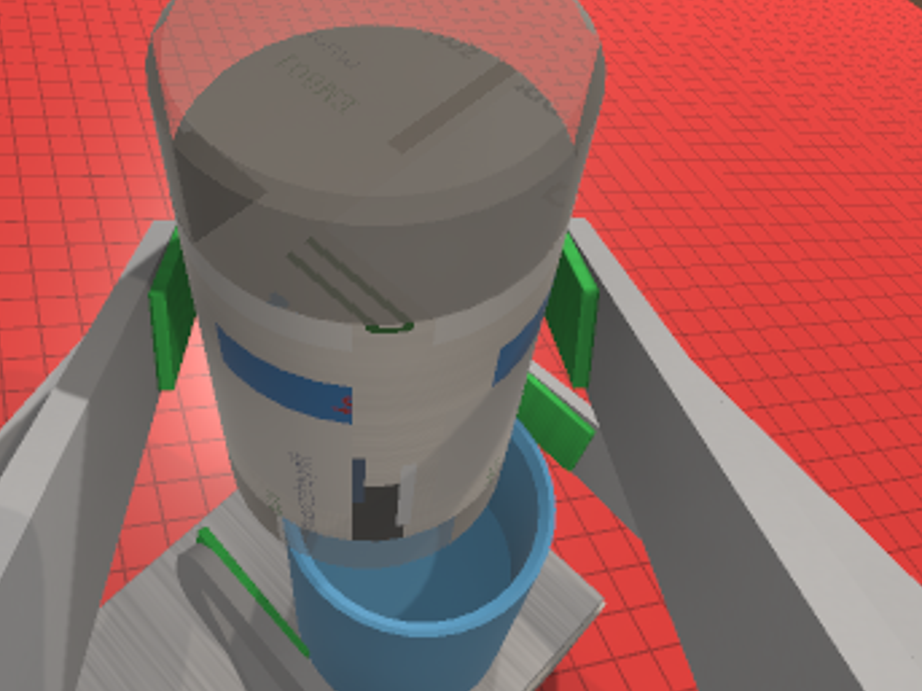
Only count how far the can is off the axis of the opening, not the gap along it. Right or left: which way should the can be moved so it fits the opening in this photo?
right

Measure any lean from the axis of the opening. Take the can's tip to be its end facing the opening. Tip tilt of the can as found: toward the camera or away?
As found, the tip is tilted 2° toward the camera.

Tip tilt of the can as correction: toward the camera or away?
As correction, the tip should be tilted 2° away from the camera.

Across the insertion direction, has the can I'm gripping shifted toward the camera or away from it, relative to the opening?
It has shifted toward the camera.
